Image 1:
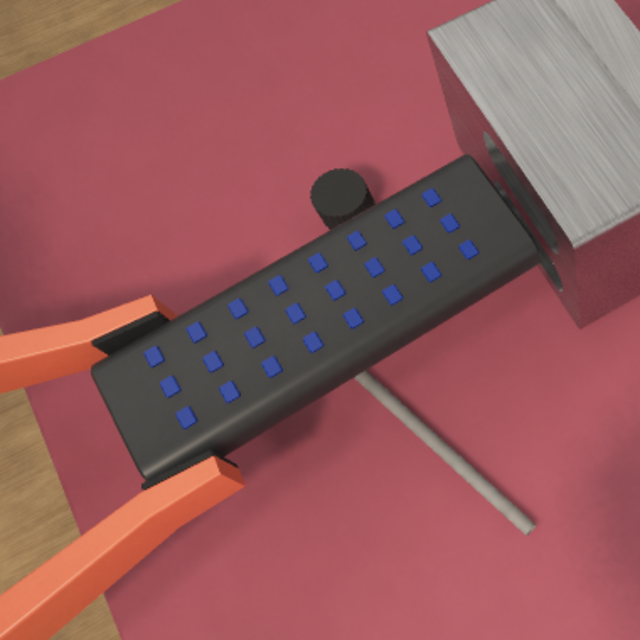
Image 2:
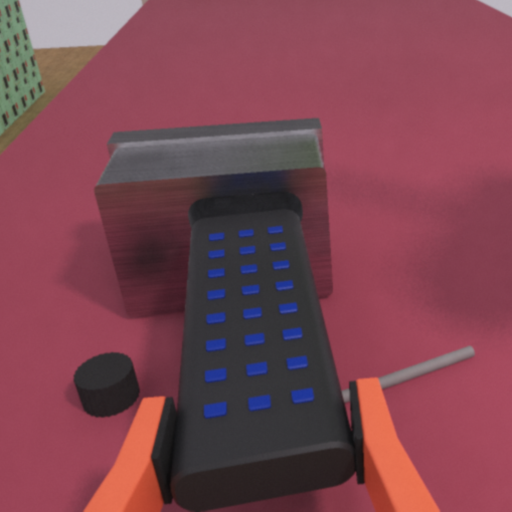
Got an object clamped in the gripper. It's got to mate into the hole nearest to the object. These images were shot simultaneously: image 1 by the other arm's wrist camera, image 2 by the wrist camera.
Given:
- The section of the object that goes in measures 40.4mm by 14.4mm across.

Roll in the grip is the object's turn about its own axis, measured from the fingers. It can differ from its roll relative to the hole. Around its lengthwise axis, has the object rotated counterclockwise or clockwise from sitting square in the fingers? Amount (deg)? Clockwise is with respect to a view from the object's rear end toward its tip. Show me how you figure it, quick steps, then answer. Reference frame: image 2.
Across its tip, its midline runs from (194, 235) to (297, 223)
Square in the fingers, that would run from (194, 235) to (297, 223)
So it's rolled about 0°
=> 0°

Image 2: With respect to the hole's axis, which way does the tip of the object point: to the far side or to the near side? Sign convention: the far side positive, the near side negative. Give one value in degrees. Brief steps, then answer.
If it were straight, the object would be seen about 28° from end-on
It's seen about 28° from end-on
Its rear end leans 28 - 28 = 0°
=> 0

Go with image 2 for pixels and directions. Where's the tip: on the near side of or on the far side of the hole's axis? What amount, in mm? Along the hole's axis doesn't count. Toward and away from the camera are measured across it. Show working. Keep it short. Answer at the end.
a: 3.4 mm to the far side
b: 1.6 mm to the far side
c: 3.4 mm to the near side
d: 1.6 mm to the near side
Image 2: tip at (246, 229), hole at (246, 214)
Image 1: tip at (504, 207), hole at (520, 192)
Let g be the gap along the axis, d the offset away from image 2's camera, and s the offset to the right in image 2
s ≈ 0.4 mm
In image 2 it looks 5.5 mm out along the axis: 0.45 g + 0.89 d = 5.5
In image 1 it looks 6.0 mm out along the axis: 0.98 g + 0.17 d - 0.07 s = 6.0
Solving: g = 5.6 mm, d = 3.4 mm
=> a

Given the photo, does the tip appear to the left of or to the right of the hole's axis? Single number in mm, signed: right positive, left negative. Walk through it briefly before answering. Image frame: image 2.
Tip at (246, 229), hole at (246, 214)
Gap along the axis ≈ 5.6 mm
Pushed straight in, it lands at (247, 222)
Its miss has a component of 1.0 px right
Scale that way ≈ 2.65 px/mm
Offset = 1.0 / 2.65 = 0.4 mm
=> +0.4

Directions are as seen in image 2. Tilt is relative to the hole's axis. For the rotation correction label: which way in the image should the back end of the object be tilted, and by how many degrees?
Left, 3°
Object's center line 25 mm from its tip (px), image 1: (430, 250)
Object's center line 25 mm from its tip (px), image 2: (249, 263)
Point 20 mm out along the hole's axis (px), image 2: (245, 240)
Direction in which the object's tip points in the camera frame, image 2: [-0.21, -0.48, 0.85]
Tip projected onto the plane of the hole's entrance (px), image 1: (521, 198)
